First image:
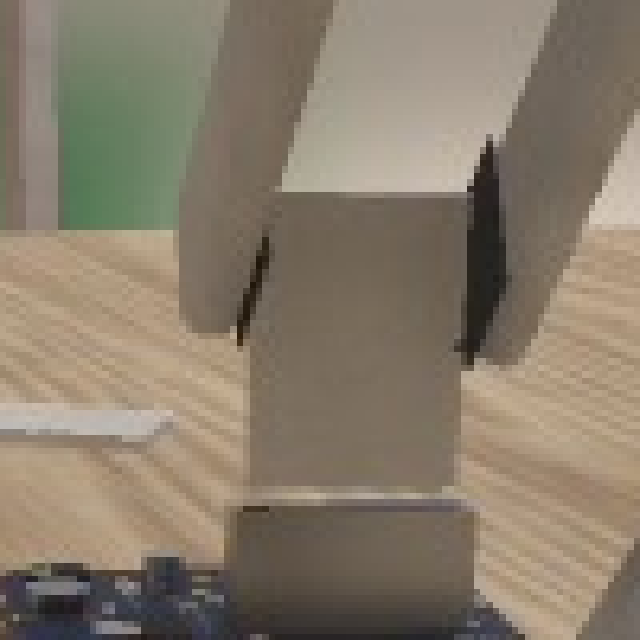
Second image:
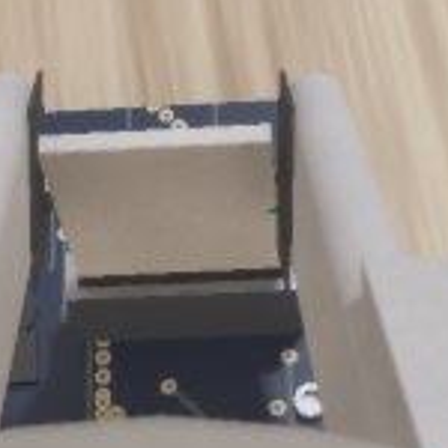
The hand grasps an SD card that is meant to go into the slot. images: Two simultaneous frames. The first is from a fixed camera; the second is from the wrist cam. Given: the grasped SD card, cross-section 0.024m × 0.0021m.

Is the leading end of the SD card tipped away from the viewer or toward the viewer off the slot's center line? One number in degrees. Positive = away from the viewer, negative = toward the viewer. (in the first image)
0
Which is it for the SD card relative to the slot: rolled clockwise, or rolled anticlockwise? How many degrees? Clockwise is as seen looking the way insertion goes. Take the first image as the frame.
0°
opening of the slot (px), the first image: (350, 506)
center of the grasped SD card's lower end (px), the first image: (351, 487)
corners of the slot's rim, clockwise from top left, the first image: (240, 504), (454, 502), (460, 508), (244, 510)
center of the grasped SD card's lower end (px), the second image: (180, 264)
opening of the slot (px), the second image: (182, 270)
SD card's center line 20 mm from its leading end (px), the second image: (164, 189)
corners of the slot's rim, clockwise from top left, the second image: (78, 264), (286, 254), (287, 277), (78, 287)
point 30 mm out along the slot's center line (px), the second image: (158, 155)
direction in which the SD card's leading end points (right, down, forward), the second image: [0.10, 0.44, 0.89]
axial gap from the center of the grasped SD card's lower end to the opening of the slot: 2.2 mm
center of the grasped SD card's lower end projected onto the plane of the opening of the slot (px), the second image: (182, 271)
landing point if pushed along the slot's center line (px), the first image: (350, 506)
